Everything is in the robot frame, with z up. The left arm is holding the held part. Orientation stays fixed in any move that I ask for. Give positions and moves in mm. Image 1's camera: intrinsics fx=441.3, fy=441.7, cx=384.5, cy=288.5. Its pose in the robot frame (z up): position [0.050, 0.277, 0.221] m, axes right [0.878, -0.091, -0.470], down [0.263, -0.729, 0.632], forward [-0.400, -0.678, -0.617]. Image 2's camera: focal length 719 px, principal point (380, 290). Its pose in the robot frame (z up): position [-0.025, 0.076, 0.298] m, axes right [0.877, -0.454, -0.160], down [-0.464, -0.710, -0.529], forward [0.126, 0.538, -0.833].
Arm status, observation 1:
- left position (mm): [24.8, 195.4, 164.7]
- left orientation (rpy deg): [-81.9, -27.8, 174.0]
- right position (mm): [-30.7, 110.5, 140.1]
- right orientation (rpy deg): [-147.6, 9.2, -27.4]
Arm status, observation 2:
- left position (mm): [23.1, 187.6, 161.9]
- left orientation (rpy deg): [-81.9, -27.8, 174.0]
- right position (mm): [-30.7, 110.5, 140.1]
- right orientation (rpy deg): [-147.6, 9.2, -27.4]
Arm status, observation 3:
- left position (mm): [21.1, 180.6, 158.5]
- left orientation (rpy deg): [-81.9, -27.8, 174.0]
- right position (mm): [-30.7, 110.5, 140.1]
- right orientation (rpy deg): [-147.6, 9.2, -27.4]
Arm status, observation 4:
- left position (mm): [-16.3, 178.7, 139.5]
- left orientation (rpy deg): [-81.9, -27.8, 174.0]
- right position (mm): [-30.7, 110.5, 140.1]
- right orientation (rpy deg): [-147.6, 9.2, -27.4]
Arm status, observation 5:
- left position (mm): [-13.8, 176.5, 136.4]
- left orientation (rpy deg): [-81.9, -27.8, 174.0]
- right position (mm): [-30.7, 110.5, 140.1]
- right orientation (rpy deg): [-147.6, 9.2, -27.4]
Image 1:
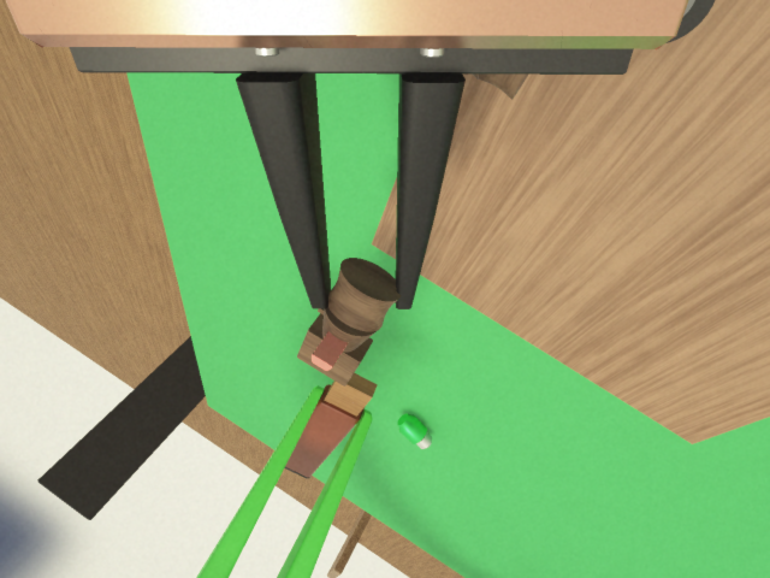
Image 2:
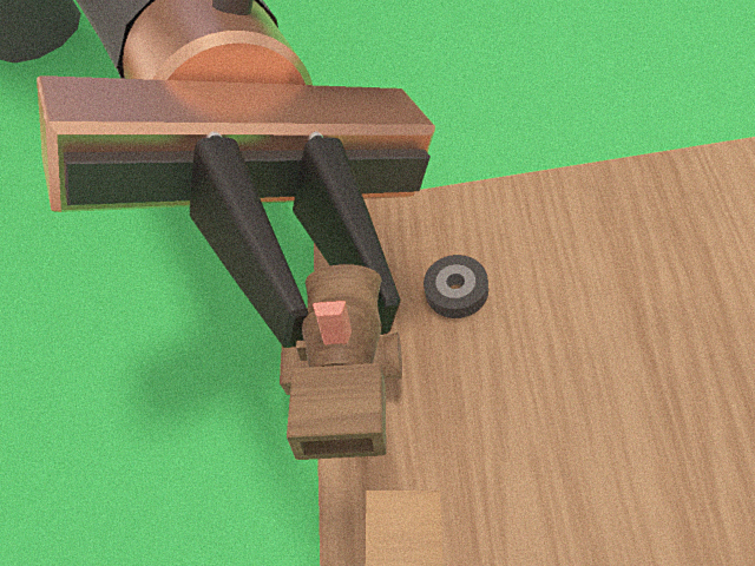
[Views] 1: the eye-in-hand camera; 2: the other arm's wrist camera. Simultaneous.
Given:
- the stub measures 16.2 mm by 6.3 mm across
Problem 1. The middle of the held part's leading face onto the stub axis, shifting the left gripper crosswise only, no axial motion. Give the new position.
[-1.4, 169.8, 130.6]
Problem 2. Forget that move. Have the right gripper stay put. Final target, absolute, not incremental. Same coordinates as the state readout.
[-30.7, 110.5, 140.1]
